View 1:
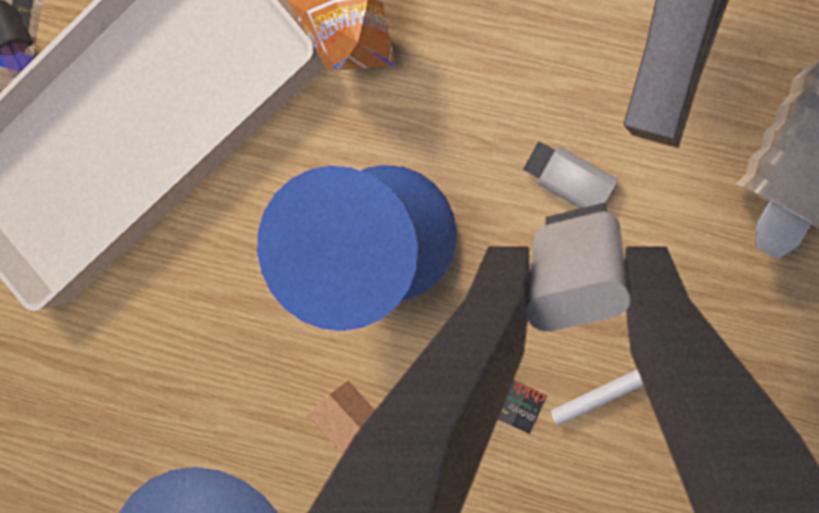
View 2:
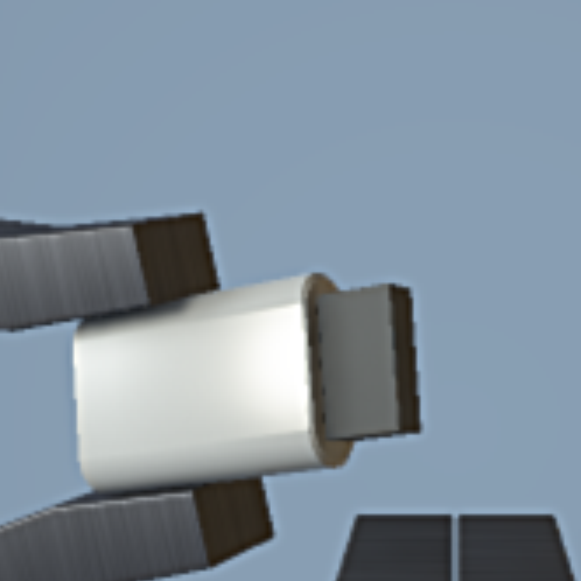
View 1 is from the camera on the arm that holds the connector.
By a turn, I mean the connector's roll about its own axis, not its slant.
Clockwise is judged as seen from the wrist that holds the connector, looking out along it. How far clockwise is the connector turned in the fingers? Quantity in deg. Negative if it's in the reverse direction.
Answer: -15

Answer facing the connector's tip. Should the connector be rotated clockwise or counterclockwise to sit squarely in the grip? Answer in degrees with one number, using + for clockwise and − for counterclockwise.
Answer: -15
